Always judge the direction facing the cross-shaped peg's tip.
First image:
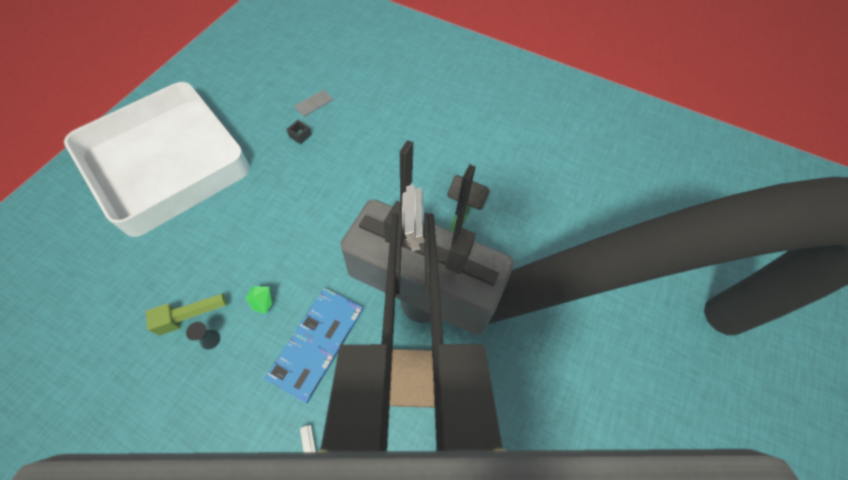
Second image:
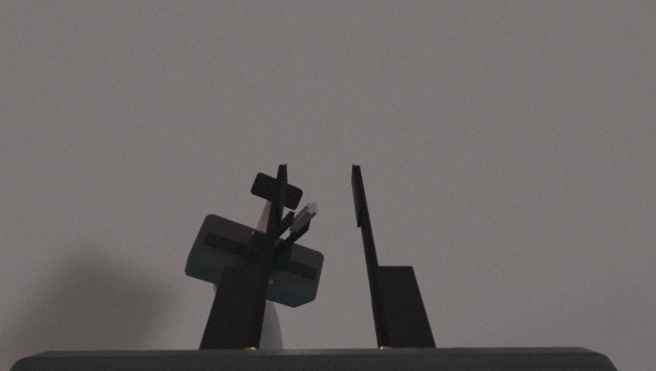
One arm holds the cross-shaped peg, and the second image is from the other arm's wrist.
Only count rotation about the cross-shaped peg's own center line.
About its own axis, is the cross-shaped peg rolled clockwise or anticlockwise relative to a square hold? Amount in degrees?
19° clockwise
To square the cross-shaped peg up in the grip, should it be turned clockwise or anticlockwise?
Anticlockwise
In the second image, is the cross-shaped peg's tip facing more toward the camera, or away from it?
Toward
